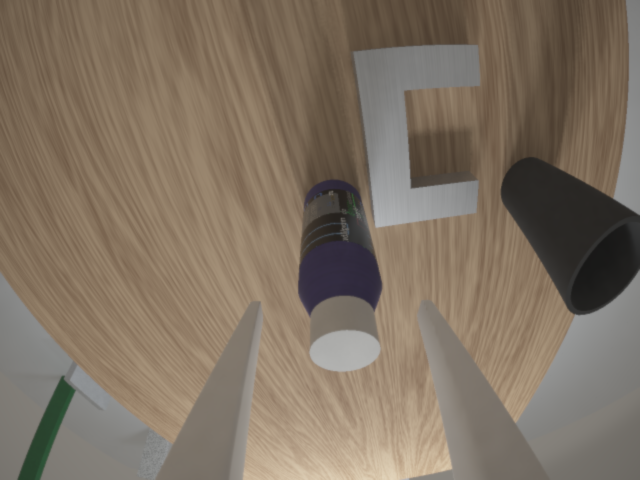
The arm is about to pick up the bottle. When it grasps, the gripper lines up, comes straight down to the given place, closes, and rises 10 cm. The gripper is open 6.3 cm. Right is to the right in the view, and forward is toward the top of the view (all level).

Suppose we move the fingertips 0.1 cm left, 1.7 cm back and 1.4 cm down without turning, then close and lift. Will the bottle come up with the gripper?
Yes.

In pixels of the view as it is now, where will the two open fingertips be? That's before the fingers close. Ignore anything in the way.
(268, 311) and (403, 310)

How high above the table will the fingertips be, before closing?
9.5 cm

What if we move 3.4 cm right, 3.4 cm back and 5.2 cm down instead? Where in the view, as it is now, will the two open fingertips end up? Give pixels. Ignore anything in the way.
(338, 285) and (440, 283)

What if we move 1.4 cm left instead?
(228, 307) and (386, 308)

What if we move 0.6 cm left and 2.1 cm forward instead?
(238, 268) and (414, 268)

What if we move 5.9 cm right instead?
(410, 307) and (534, 298)

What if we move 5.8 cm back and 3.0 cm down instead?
(280, 340) and (387, 339)

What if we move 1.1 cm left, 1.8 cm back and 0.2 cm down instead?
(242, 334) and (385, 334)

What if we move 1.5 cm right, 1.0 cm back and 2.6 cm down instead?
(303, 284) and (431, 282)

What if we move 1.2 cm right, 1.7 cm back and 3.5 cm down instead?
(298, 282) and (419, 281)
